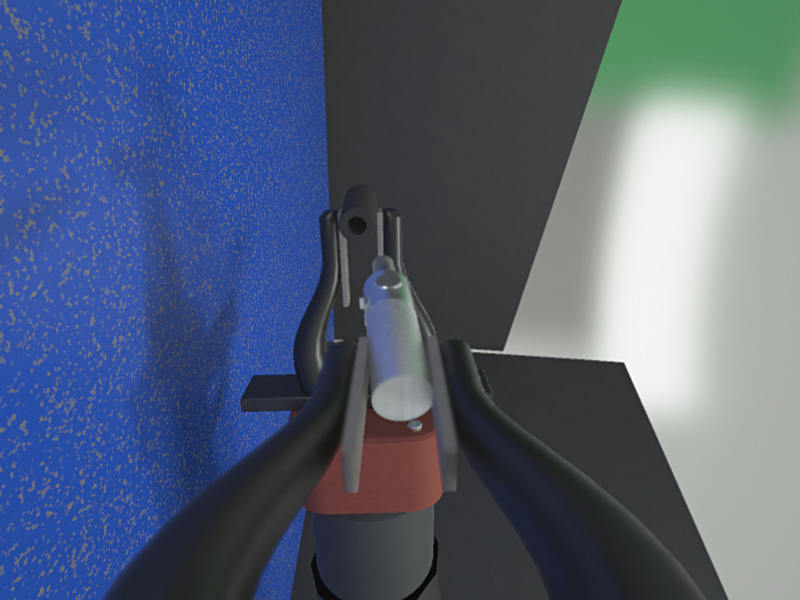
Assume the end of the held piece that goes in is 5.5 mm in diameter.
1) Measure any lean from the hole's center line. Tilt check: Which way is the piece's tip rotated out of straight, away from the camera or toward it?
The tip is rotated 3° toward the camera.

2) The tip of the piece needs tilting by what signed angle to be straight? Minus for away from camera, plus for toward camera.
-3°

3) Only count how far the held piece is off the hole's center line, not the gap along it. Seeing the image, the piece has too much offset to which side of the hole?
The right

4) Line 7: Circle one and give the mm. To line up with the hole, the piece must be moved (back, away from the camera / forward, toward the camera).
Forward, toward the camera, 2.2 mm

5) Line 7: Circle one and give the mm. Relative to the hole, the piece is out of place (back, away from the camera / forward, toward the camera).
Back, away from the camera, 2.2 mm

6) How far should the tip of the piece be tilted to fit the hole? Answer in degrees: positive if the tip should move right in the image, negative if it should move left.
+5°

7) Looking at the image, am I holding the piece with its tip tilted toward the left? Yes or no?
Yes

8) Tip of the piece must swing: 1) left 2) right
2
